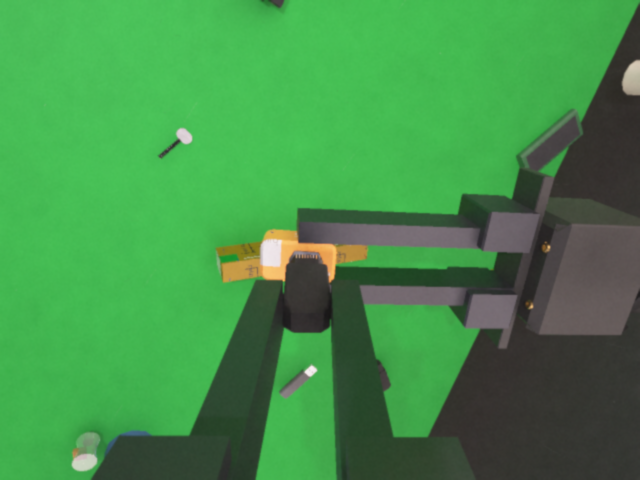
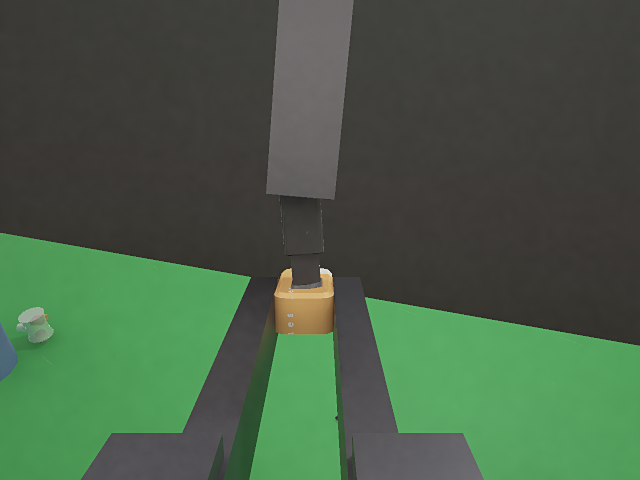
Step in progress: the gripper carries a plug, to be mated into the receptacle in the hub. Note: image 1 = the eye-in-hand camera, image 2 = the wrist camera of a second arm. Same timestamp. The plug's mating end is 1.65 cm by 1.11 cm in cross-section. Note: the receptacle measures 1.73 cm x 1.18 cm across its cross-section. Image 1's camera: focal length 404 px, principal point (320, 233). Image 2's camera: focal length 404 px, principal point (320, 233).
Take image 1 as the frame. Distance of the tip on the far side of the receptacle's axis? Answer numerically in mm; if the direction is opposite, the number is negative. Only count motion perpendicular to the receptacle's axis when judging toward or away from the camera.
0.0
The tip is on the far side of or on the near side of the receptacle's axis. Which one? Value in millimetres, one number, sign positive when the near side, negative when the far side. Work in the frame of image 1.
0.0
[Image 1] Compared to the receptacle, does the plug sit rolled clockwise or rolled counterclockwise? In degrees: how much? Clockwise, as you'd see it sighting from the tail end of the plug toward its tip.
Counterclockwise, 1°
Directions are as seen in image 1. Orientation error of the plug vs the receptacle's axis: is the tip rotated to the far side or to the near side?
Near side
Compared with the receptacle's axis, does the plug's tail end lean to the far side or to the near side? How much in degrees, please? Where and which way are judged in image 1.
Far side, 4°
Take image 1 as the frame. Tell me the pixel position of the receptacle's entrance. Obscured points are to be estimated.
(305, 262)
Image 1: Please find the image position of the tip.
(306, 263)
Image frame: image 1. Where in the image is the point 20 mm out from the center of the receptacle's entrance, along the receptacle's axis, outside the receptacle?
(304, 280)
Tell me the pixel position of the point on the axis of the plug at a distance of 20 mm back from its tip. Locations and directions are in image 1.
(306, 284)
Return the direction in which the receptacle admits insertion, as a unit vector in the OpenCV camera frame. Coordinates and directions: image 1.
[0.01, -0.35, 0.94]
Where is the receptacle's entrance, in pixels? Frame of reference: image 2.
(307, 282)
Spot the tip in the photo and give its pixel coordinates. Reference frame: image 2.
(307, 278)
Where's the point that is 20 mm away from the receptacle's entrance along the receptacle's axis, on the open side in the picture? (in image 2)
(306, 235)
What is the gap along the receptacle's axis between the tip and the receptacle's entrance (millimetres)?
1.9 mm
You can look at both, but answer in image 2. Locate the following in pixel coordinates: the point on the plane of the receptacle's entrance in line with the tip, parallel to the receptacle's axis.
(307, 282)
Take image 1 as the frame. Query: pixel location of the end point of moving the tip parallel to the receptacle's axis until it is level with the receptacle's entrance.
(306, 262)
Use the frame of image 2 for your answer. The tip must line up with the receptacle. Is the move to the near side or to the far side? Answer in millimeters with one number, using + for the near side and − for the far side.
-0.2
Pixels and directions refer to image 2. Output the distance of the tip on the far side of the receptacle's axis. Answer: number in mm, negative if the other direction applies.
-0.2
